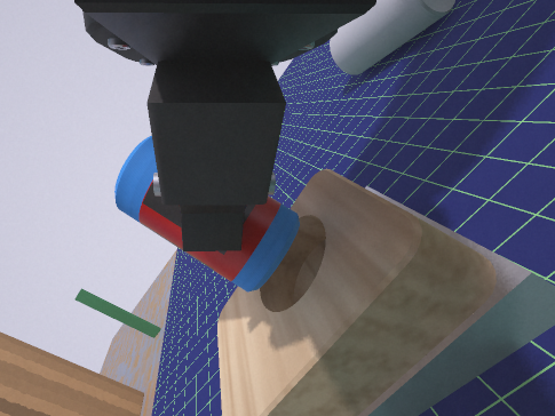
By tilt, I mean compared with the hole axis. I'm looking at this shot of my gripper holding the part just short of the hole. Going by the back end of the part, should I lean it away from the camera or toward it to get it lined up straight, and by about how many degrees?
Toward the camera, 17°
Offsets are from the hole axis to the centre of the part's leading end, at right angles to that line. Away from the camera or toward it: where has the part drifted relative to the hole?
Toward it
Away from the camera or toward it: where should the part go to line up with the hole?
Away from it
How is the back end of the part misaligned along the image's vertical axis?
Tilted up
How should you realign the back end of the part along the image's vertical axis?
Tilt it down
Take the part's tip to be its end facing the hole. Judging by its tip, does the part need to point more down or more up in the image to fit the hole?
up
